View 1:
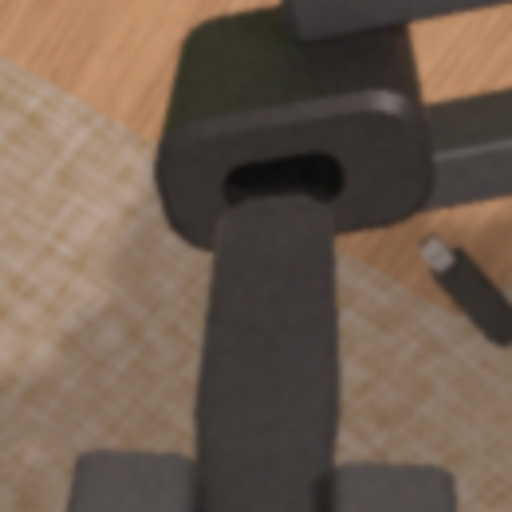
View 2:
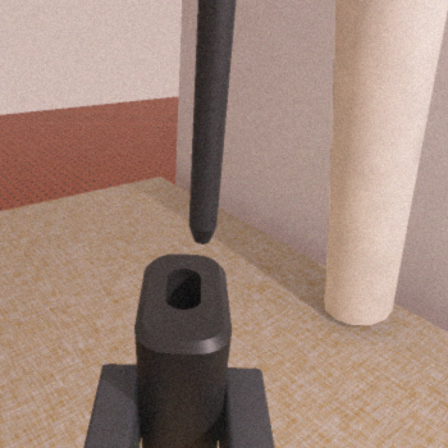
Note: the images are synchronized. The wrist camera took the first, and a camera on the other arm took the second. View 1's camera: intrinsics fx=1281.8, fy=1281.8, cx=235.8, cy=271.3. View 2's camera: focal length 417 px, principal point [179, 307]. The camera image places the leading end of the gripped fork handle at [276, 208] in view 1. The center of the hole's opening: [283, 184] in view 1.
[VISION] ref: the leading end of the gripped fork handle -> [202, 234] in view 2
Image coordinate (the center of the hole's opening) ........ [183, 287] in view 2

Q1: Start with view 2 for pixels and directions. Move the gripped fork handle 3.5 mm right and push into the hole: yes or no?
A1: No. That move goes the wrong way. Twist the gripped fork handle 3.7 deg counterclockwise, as seen from its tail end. Shift the gripped fork handle 3.5 mm left. Then push it straight in.
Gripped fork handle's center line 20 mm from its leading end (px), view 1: [272, 298]
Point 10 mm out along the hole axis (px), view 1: [282, 221]
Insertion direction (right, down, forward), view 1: [0.05, -0.52, 0.86]
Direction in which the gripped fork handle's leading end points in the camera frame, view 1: [0.05, -0.51, 0.86]
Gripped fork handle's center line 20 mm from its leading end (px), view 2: [209, 129]
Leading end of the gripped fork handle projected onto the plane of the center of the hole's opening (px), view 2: [199, 288]
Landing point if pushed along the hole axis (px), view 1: [278, 159]
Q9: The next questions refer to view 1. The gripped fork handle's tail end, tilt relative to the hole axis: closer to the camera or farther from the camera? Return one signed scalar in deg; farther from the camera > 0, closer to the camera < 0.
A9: -0.4
